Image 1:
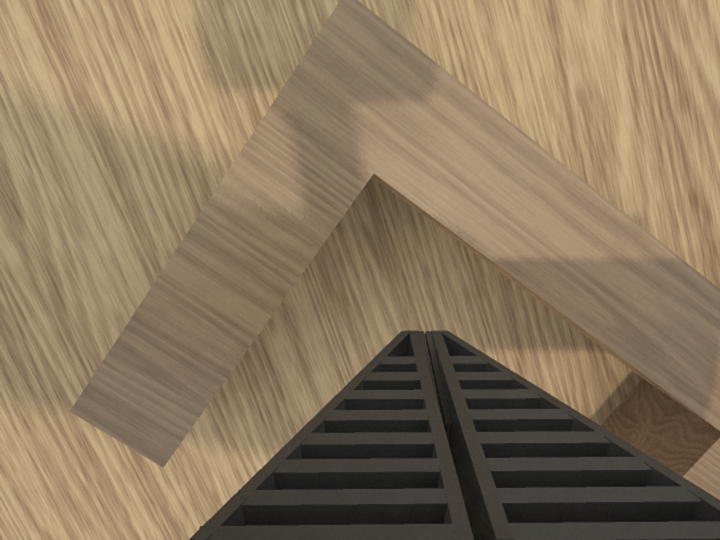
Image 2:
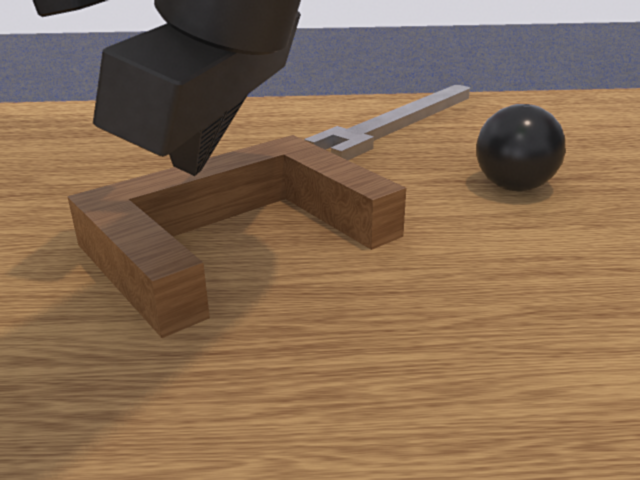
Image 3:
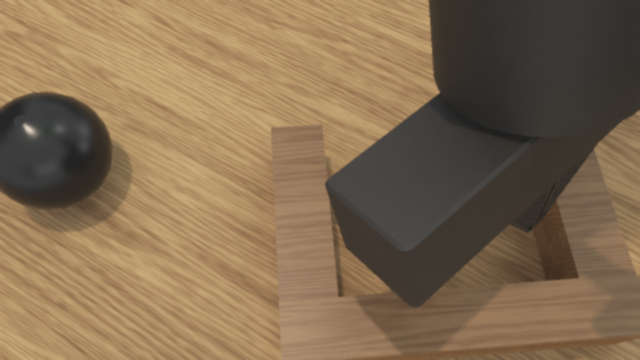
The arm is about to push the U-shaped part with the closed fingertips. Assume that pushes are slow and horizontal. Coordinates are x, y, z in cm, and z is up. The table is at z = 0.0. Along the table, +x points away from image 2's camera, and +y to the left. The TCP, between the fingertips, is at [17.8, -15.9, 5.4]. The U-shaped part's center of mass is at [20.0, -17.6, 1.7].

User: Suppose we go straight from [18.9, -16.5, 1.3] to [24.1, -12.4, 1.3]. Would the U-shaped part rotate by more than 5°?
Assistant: Yes.
